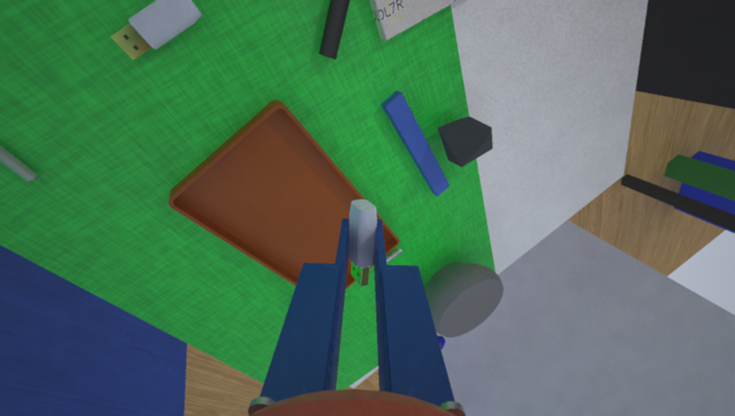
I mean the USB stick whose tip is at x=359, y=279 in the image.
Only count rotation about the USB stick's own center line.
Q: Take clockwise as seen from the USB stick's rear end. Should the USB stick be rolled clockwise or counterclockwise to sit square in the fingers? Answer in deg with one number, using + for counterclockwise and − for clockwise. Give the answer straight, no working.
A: -27
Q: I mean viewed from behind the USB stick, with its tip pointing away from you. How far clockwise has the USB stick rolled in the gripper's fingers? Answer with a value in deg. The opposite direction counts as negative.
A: -27
